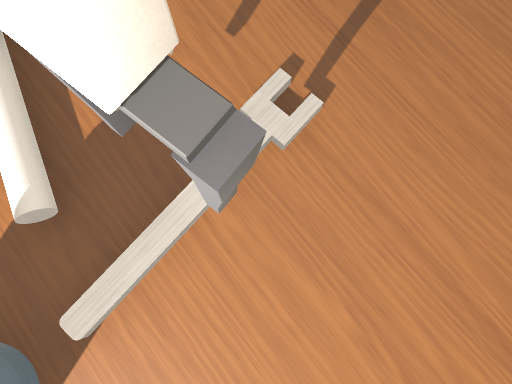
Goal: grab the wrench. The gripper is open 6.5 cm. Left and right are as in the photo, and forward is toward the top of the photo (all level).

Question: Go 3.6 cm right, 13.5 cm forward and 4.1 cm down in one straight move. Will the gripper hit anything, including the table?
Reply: No.
